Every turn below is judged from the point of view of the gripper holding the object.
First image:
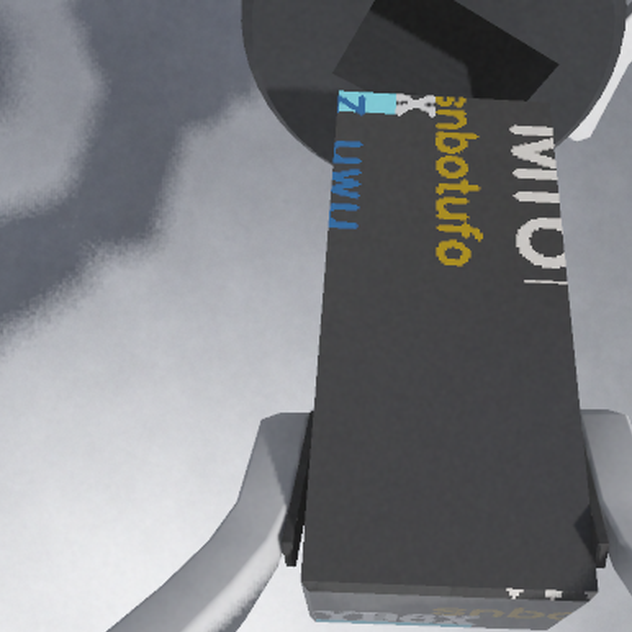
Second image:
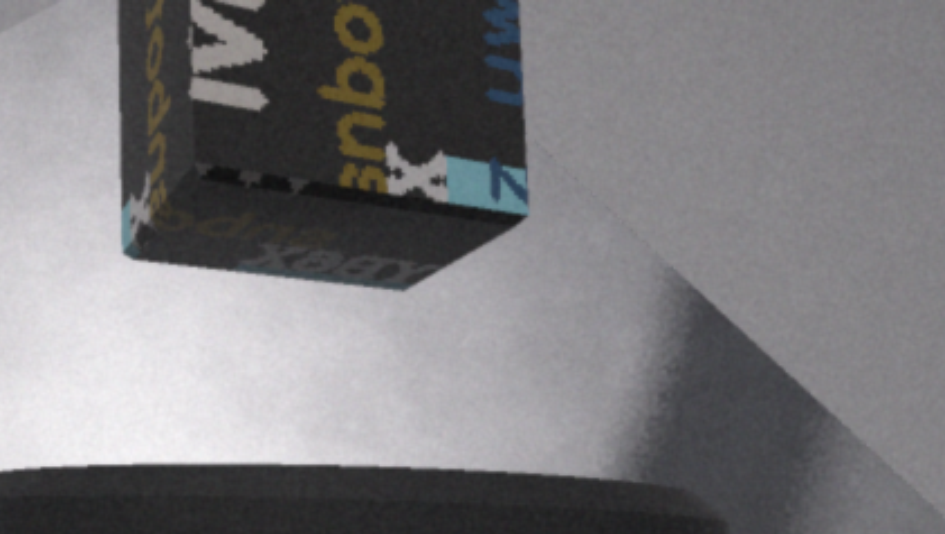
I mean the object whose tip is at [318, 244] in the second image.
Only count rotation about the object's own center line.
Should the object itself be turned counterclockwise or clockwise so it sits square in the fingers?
counterclockwise

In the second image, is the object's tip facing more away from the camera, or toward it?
toward
